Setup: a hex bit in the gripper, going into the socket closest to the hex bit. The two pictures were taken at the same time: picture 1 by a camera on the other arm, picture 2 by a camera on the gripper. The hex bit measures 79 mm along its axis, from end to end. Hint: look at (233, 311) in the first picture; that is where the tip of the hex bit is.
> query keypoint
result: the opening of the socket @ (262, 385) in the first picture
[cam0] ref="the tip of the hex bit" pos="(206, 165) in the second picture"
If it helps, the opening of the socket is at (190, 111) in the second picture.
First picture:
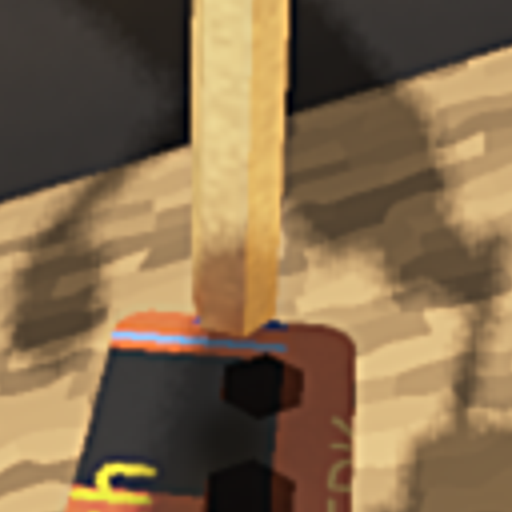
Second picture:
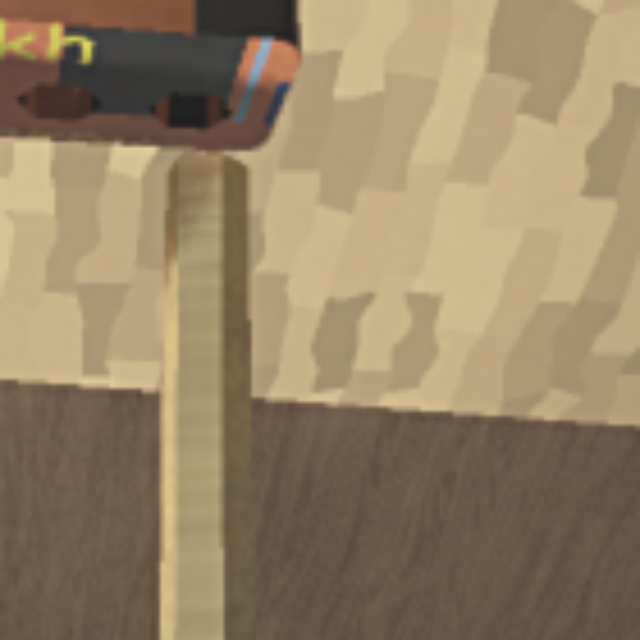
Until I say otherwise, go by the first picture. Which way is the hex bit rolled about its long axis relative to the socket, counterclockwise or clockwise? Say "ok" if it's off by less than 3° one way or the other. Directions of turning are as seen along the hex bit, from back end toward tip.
Counterclockwise

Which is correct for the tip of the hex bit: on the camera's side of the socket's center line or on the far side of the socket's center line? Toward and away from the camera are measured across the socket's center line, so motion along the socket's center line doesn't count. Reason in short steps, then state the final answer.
The first picture: tip at (233, 311), socket at (262, 385)
The second picture: tip at (206, 165), socket at (190, 111)
Let g be the gap along the axis, d the offset away from the first picture's camera, and s the offset to the right in the first picture
s ≈ -2.6 mm
In the first picture it looks 5.6 mm out along the axis: 0.72 g + 0.69 d + 0.01 s = 5.6
In the second picture it looks 1.4 mm across the axis (right is positive): 1.0 d - 0.06 s = 1.4
Solving: g = 6.6 mm, d = 1.2 mm
=> Far side
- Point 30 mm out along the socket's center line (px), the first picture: (273, 73)
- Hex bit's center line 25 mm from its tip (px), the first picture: (239, 44)
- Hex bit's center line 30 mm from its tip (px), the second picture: (207, 516)
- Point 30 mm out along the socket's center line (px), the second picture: (189, 441)
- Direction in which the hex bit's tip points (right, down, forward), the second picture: [-0.01, -0.88, 0.48]
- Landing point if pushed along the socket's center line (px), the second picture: (206, 98)
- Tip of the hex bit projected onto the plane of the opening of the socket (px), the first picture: (232, 373)
